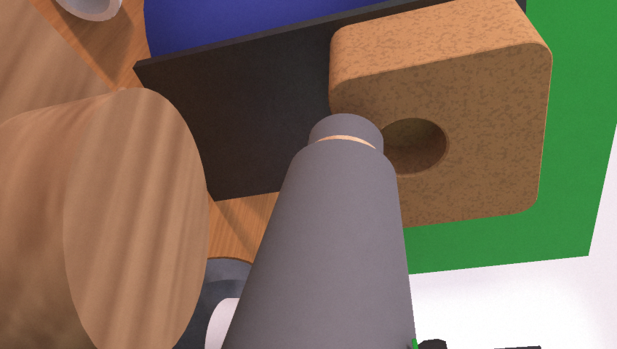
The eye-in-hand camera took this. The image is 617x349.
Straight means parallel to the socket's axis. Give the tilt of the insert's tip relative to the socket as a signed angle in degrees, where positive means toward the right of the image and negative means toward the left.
+6°

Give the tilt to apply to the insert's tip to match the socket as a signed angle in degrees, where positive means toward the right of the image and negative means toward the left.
-6°

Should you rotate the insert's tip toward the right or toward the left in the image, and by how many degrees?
Toward the left, 6°

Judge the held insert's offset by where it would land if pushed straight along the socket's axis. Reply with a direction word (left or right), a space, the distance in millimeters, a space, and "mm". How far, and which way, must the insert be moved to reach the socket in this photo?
right 17.8 mm

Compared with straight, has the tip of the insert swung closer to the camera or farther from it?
closer

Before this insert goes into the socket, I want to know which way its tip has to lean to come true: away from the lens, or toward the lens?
Away from the lens

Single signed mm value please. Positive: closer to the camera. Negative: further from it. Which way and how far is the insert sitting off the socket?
10.9

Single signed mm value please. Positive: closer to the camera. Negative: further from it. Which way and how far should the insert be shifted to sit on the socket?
-10.9

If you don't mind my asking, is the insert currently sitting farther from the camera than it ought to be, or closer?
closer
